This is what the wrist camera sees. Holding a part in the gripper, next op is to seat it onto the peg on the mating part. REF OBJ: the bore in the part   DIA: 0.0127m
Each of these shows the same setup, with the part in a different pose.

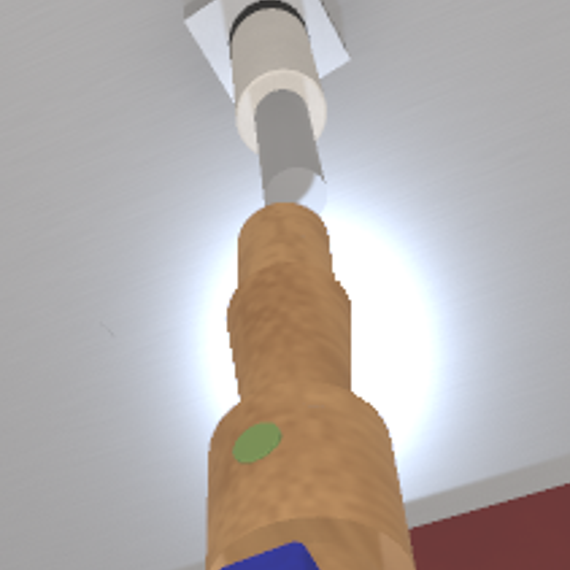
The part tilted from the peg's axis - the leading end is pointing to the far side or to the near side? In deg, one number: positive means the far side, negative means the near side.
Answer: -1.4

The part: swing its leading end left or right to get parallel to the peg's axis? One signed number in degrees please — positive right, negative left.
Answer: -1.8
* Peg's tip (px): [295, 197]

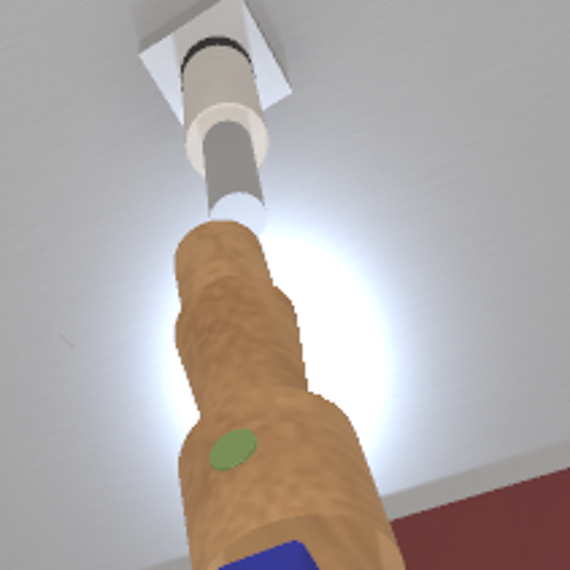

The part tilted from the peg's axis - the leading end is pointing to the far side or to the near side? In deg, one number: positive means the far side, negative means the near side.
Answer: -1.0

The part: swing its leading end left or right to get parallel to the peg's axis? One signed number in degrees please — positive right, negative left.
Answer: 3.8
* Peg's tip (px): [238, 219]

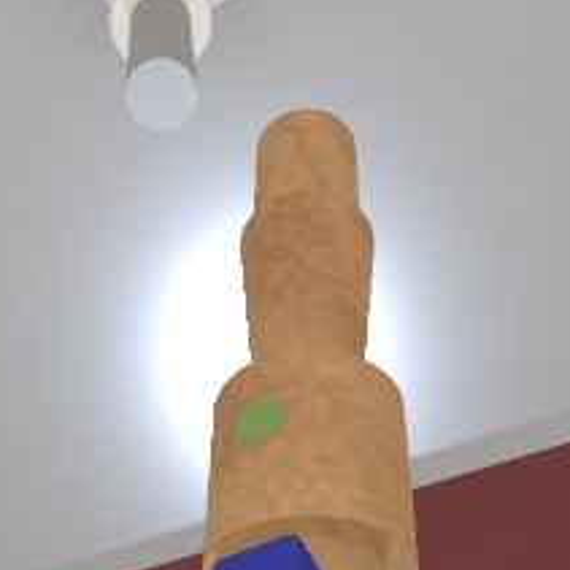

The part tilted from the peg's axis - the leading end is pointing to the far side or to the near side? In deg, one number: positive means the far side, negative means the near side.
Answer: -11.9

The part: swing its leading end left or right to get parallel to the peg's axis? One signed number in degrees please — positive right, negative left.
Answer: -7.3
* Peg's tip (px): [161, 95]

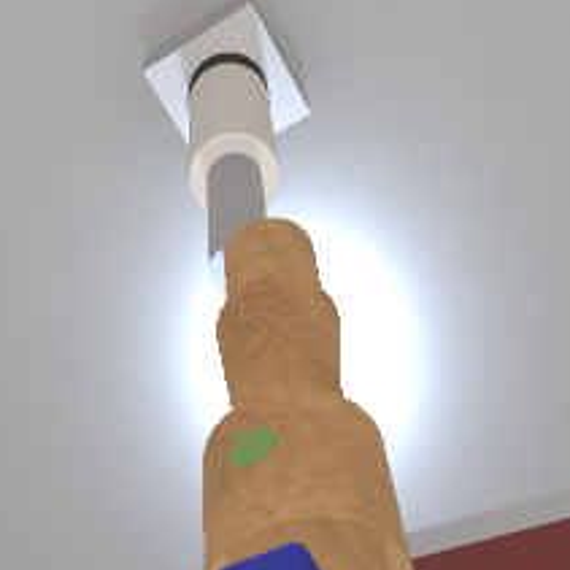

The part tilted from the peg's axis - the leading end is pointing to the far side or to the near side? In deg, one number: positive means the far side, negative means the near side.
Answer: 0.0

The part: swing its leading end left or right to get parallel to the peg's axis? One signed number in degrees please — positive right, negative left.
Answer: 0.0
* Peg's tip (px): [241, 271]

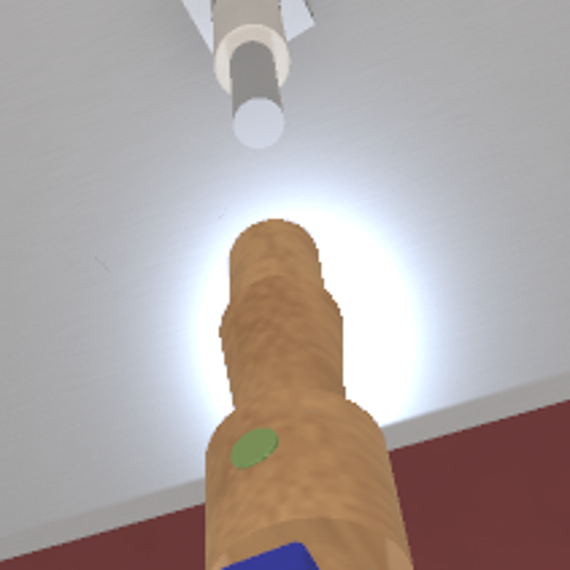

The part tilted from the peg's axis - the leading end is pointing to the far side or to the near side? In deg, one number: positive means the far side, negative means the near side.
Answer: 0.4

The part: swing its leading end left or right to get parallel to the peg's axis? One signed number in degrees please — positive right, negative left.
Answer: -0.1
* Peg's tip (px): [258, 123]

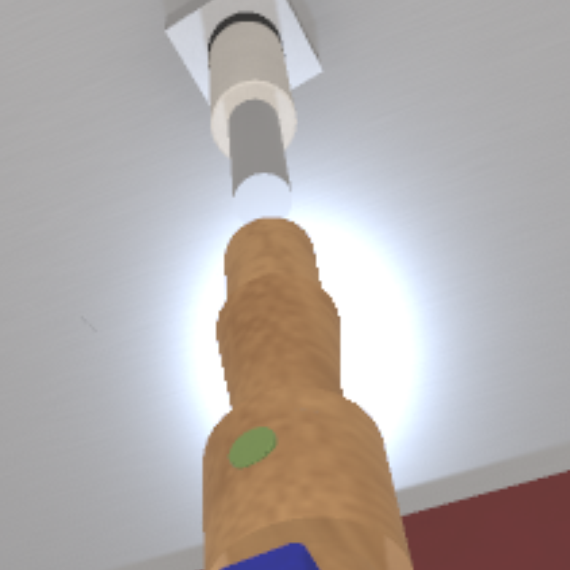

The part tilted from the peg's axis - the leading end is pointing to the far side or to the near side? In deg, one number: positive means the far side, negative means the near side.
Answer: 0.0

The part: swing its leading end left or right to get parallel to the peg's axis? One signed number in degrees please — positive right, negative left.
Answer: 0.0
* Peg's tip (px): [262, 201]

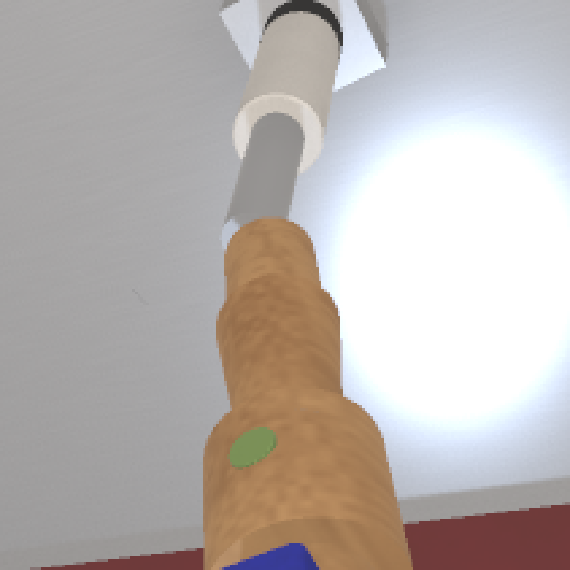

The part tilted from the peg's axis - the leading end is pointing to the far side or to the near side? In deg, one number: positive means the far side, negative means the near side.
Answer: 7.3

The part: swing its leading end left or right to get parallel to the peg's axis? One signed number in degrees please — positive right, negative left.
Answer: 9.2
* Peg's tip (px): [251, 240]

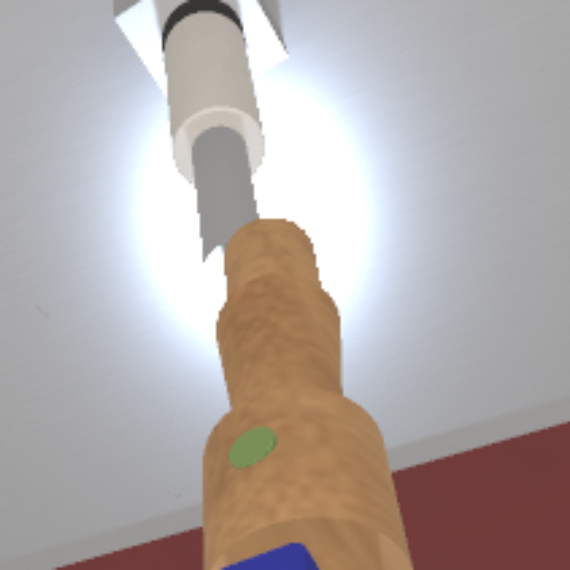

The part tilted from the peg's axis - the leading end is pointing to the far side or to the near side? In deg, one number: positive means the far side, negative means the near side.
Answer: 8.6

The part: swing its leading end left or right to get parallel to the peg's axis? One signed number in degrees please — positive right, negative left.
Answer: -1.9
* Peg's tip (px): [235, 268]
